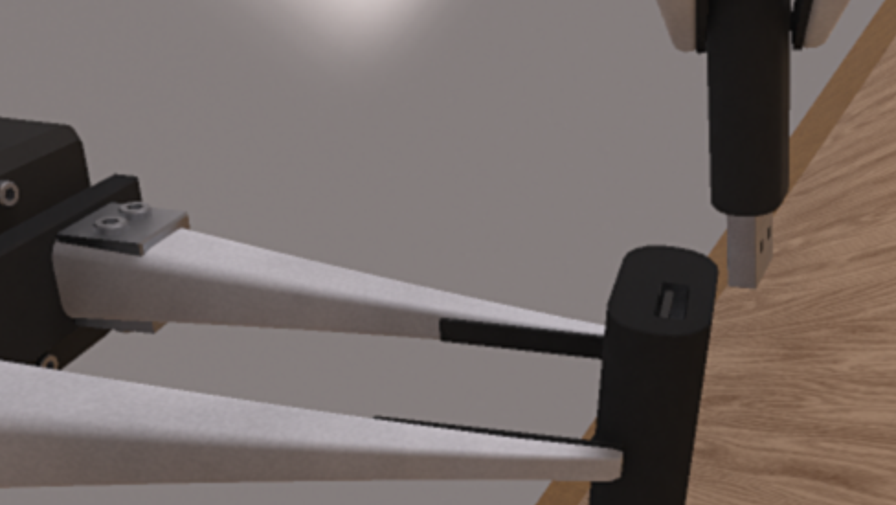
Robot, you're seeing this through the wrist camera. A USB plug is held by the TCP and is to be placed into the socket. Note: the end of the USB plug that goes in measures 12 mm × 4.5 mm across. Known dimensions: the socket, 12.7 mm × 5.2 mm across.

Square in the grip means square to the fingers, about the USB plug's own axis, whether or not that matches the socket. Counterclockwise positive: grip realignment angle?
+17.6°
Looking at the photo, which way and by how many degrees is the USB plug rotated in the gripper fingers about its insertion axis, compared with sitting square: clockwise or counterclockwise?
clockwise, 17.6°
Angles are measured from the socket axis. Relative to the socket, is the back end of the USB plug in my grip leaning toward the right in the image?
No
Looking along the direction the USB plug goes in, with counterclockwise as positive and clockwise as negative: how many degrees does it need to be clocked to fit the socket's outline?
11.6°
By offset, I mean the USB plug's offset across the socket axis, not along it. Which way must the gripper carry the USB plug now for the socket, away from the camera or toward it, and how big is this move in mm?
Away from the camera, 7.2 mm.
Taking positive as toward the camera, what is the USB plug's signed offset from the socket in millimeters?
+7.2 mm
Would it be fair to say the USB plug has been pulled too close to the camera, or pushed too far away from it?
pulled
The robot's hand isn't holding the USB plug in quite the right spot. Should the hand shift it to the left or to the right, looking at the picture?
It should shift it to the left.
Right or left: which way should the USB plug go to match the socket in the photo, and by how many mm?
Left, 11.7 mm
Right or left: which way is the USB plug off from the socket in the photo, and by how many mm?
Right, 11.7 mm
